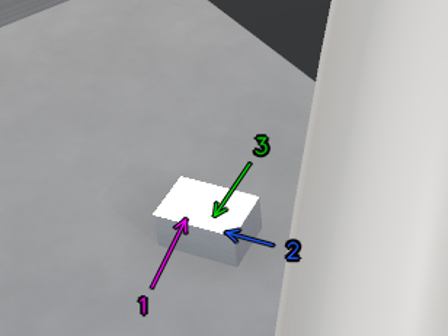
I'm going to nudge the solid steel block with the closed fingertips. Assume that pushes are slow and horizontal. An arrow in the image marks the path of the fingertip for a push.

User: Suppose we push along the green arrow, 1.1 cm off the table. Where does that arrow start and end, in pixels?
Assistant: From (250, 163) to (214, 215)

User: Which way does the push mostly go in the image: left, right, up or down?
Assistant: down

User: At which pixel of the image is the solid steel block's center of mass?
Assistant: (208, 221)

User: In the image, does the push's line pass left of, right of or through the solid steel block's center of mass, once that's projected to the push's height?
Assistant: Through it

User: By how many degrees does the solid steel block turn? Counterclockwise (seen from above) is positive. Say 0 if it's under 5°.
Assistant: 0
